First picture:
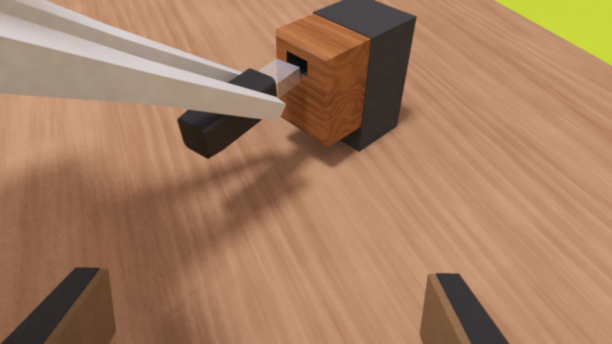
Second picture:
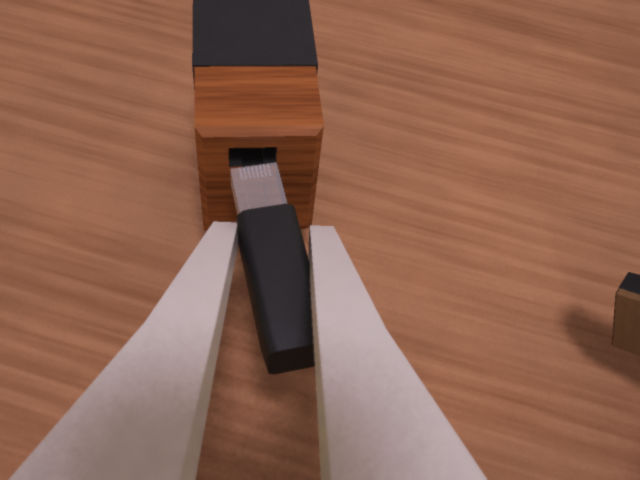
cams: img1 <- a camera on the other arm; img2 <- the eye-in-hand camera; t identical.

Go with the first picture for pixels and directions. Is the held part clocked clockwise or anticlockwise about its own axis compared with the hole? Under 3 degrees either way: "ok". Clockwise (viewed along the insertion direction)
ok

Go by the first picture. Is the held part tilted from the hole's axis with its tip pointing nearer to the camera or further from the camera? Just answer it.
further

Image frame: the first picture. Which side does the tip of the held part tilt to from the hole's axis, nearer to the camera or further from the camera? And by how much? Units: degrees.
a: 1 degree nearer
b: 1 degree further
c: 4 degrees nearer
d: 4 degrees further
d

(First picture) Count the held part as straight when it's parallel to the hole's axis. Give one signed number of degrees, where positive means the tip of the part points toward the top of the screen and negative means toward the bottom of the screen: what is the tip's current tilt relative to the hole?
8

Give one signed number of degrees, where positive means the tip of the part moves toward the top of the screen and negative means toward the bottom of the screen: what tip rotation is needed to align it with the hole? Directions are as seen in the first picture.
-8

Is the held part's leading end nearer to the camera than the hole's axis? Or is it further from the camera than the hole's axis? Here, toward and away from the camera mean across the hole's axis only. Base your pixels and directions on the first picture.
further

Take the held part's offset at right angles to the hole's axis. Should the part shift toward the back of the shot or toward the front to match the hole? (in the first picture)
Toward the front

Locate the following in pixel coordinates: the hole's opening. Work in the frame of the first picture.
[296, 63]

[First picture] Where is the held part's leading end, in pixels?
[288, 69]

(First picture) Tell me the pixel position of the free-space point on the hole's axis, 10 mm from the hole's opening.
[278, 72]

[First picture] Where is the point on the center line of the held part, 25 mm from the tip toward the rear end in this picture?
[245, 101]

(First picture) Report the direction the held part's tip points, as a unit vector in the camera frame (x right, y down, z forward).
[0.60, -0.57, 0.56]

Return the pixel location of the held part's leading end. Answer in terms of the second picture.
[253, 173]

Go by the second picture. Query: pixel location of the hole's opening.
[252, 157]

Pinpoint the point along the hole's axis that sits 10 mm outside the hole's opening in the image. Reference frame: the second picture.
[254, 187]

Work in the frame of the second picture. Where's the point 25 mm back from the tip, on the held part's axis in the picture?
[273, 257]

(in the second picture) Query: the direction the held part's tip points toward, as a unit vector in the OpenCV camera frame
[-0.24, -0.84, 0.49]

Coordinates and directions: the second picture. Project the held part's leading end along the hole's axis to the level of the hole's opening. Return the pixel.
[252, 159]

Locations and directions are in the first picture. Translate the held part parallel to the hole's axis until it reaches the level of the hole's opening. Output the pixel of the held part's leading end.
[296, 66]
